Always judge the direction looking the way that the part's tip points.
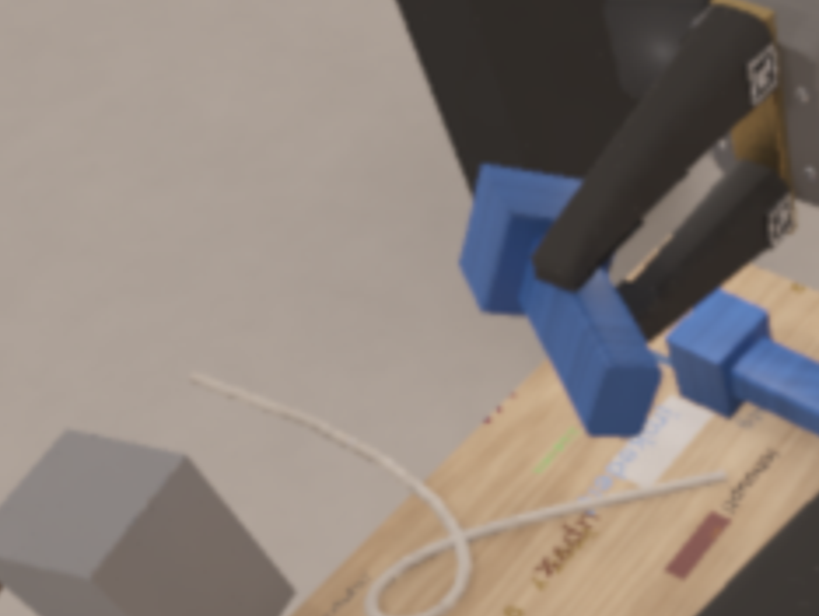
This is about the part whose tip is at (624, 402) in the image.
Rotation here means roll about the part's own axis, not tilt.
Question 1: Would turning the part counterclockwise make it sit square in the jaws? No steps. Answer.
no

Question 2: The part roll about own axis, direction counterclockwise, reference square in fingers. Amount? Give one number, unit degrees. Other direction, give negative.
29
